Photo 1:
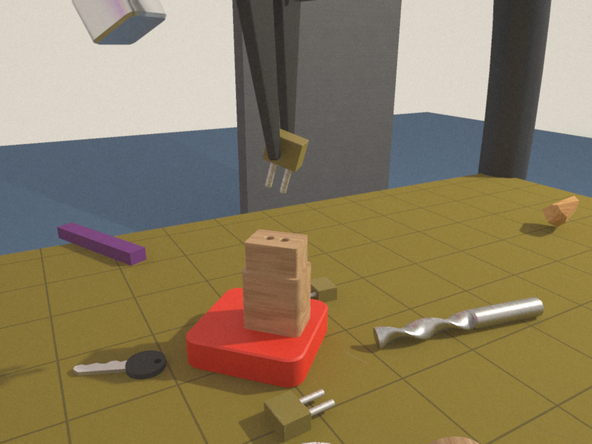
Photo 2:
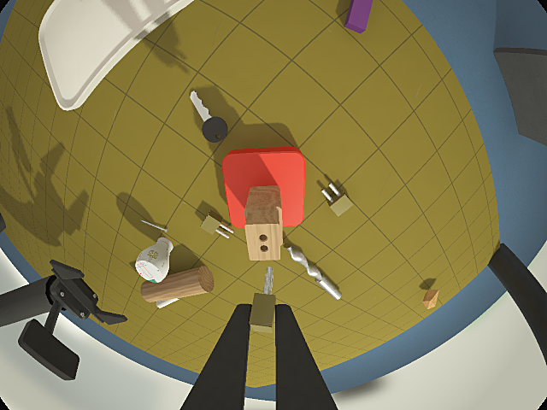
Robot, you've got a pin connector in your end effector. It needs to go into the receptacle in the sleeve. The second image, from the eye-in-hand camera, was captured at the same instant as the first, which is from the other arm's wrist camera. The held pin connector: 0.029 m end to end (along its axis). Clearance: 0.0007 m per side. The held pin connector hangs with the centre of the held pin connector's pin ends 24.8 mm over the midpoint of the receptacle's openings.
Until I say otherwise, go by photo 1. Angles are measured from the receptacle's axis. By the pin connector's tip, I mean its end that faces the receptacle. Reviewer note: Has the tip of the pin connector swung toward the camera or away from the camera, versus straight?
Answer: The tip has swung 13° away from the camera.
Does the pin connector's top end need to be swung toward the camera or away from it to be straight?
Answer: The top end needs to be swung away from the camera.
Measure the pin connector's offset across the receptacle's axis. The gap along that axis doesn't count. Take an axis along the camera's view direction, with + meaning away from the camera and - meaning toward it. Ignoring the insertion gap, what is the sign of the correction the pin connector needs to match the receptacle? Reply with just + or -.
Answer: -
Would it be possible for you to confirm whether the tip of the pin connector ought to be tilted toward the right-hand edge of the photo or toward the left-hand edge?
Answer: It ought to be tilted toward the right-hand edge.
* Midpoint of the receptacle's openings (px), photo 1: (276, 238)
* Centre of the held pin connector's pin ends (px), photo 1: (275, 188)
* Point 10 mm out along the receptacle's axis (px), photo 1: (276, 220)
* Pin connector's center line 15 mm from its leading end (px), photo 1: (282, 162)
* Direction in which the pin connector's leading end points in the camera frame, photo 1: [-0.24, 0.81, 0.53]
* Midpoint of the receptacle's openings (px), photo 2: (263, 243)
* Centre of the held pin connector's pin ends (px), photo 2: (270, 271)
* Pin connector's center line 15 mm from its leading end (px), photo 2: (265, 300)
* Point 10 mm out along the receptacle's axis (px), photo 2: (262, 254)
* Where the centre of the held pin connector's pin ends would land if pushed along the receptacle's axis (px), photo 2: (270, 240)
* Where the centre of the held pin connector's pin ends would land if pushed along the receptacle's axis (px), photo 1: (276, 235)
